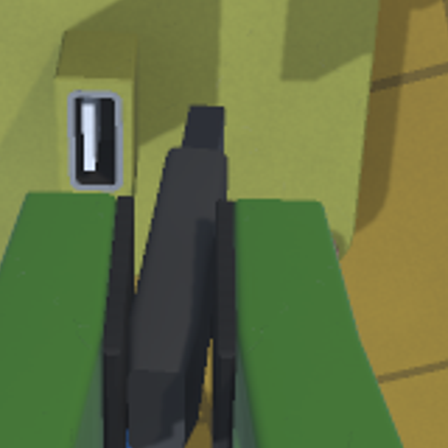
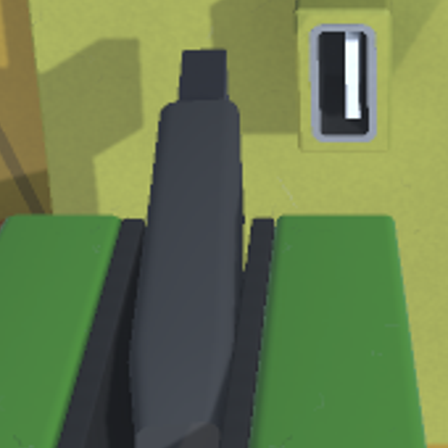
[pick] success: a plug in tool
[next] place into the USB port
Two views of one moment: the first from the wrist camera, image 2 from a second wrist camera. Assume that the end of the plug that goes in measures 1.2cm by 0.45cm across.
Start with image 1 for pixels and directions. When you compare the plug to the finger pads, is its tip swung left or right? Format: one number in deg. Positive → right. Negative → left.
5.3
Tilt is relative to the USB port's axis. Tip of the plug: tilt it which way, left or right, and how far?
5.2° to the left
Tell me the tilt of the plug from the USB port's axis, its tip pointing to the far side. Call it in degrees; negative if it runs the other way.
-2.5
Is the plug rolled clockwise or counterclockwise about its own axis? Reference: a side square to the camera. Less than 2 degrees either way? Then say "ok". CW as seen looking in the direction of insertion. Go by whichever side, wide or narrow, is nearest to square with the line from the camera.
Counterclockwise
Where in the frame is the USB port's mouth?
[95, 141]
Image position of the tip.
[206, 146]
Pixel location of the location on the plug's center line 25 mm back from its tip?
[185, 260]
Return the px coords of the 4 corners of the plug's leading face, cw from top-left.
[189, 103], [225, 106], [222, 187], [187, 184]
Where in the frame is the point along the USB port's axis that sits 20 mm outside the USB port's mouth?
[84, 225]
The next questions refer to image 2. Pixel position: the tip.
[207, 99]
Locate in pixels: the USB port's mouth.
[343, 84]
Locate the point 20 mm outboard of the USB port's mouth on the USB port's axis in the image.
[336, 203]
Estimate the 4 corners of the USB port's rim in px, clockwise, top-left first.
[317, 31], [367, 31], [368, 135], [320, 135]
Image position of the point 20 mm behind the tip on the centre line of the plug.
[199, 214]
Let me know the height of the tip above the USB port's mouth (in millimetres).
1
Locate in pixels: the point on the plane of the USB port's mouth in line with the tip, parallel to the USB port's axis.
[208, 91]
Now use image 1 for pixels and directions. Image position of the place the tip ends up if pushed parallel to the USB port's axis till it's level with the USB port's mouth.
[206, 140]
